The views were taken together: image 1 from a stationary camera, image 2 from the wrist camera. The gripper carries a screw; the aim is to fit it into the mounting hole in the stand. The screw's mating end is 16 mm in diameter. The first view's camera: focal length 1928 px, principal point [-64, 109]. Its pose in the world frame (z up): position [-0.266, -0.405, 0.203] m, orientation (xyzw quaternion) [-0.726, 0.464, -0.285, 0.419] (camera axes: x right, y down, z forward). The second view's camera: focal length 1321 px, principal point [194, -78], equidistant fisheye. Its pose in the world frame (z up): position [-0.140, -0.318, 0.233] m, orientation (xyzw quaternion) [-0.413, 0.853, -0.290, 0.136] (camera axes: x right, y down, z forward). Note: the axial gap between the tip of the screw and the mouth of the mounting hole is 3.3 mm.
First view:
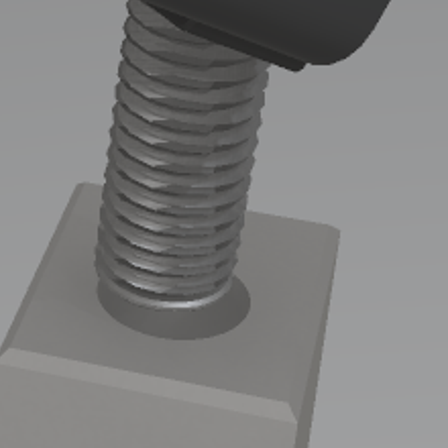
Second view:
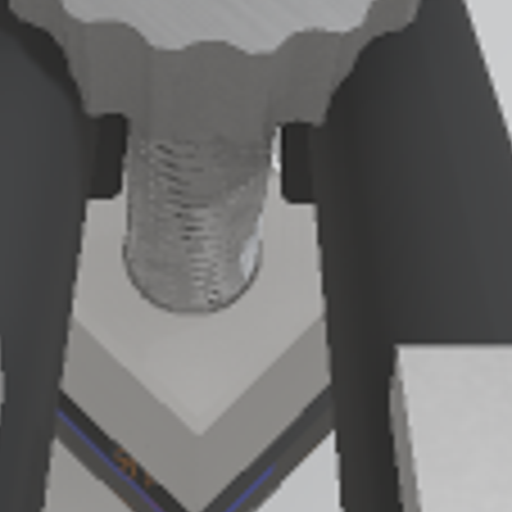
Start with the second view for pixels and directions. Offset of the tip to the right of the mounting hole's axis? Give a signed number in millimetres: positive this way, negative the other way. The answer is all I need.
-0.1

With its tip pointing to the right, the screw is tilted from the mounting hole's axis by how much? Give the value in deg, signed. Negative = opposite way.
-1

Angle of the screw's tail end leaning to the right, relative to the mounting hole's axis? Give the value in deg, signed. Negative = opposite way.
1

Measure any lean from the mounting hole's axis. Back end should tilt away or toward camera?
toward

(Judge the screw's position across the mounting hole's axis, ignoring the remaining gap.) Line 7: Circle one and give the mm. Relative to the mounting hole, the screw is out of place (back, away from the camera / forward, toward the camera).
Forward, toward the camera, 1.7 mm
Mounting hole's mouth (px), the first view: [173, 294]
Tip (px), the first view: [162, 274]
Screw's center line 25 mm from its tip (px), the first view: [192, 78]
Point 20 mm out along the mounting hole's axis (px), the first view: [189, 141]
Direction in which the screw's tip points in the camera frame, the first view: [-0.07, 0.87, 0.49]
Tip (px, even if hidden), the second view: [191, 254]
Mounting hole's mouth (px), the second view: [192, 251]
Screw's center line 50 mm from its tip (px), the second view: [207, 19]
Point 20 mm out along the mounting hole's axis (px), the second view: [193, 181]
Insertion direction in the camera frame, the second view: [-0.01, 0.61, 0.80]
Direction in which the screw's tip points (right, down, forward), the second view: [-0.03, 0.63, 0.77]
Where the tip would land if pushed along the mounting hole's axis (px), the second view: [191, 264]
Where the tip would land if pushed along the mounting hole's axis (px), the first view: [160, 298]
